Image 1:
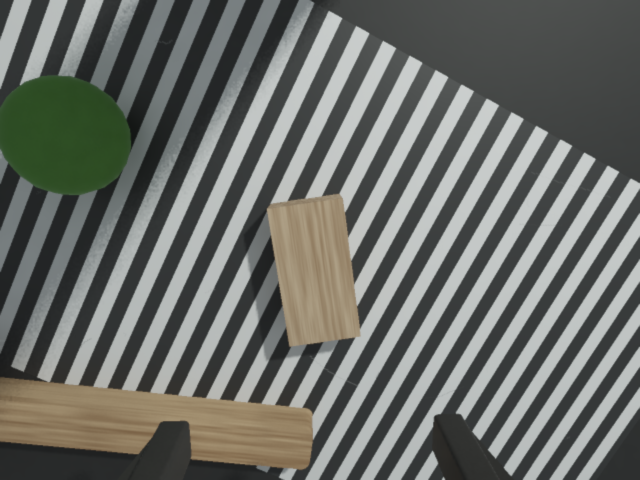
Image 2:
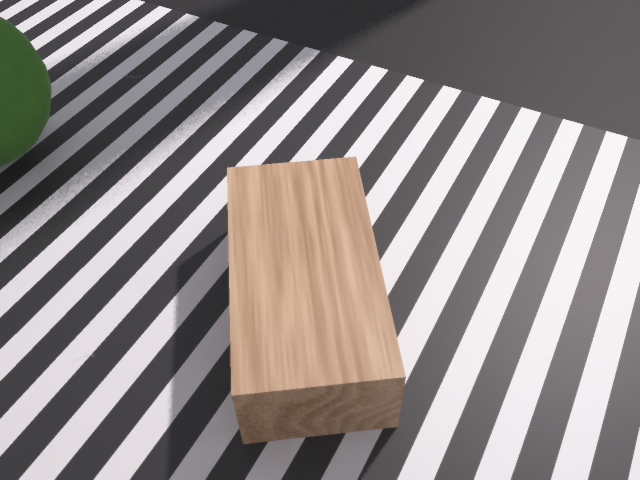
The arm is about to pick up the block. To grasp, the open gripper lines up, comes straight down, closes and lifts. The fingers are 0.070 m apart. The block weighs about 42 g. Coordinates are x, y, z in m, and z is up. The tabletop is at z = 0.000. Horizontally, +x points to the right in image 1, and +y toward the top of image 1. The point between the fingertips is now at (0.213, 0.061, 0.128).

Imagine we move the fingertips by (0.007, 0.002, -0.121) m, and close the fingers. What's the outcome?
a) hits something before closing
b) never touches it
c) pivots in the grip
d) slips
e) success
e
